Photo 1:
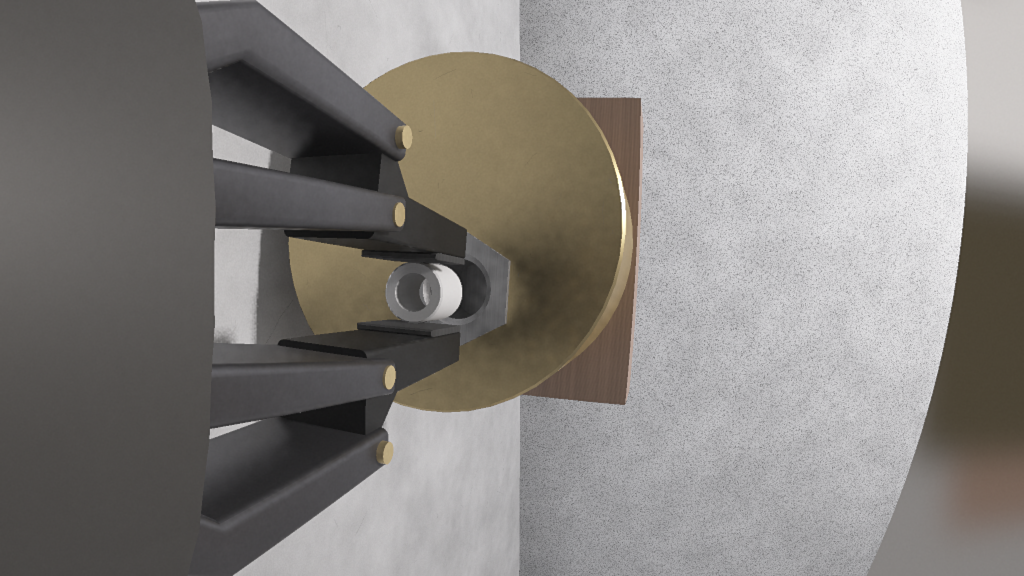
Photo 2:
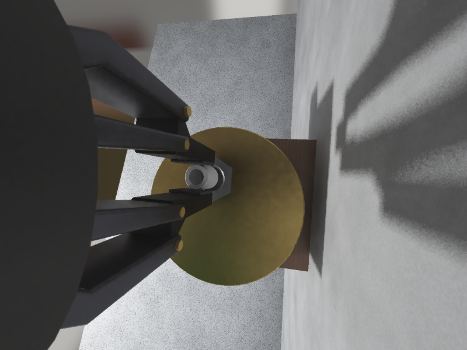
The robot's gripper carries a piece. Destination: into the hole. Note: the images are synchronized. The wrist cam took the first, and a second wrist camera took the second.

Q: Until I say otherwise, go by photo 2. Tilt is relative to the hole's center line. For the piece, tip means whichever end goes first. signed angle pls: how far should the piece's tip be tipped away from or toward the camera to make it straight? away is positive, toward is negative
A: +5°
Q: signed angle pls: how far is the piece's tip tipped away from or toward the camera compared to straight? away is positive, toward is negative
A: -5°
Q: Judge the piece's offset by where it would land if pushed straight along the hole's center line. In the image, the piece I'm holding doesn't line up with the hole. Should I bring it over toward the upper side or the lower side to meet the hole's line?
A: lower
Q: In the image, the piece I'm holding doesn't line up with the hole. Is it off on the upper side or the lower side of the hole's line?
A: upper
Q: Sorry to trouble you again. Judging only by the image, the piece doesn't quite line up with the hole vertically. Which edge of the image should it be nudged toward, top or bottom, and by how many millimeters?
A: Bottom, 1.2 mm
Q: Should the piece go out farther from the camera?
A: Yes
